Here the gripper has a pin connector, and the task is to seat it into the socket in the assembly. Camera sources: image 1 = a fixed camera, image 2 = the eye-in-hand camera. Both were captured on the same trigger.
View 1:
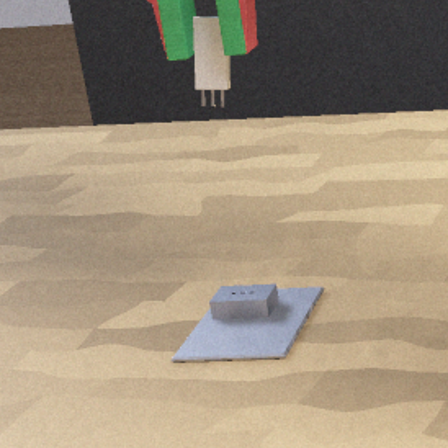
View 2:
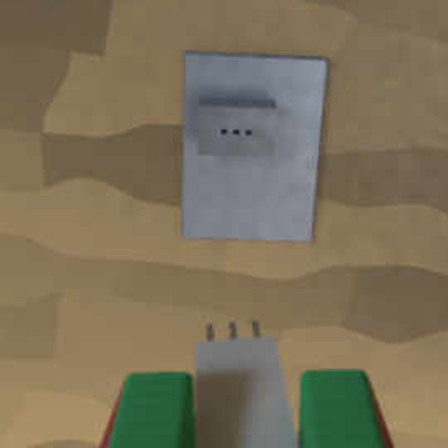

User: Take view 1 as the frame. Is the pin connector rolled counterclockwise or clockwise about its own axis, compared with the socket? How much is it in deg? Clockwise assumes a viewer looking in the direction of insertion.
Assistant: 3° counterclockwise
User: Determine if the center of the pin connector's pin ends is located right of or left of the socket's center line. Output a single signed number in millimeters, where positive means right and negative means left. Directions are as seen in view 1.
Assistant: +0.6
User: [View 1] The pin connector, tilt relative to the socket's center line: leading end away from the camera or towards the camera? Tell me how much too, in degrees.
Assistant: 6° towards
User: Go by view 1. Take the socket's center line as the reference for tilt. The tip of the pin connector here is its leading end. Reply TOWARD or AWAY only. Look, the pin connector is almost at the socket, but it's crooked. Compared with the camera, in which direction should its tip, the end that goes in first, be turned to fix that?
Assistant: AWAY
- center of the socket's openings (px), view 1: (243,292)
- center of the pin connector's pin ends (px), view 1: (213,106)
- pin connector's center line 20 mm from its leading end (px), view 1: (211,50)
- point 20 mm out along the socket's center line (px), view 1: (234,243)
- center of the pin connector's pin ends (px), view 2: (232,325)
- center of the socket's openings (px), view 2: (236,132)
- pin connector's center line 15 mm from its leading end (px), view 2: (239,397)
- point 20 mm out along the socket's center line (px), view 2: (234,165)
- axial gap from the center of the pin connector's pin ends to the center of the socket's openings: 72.8 mm
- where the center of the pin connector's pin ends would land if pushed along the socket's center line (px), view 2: (238,132)
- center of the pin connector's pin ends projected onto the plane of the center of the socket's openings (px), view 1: (244,292)
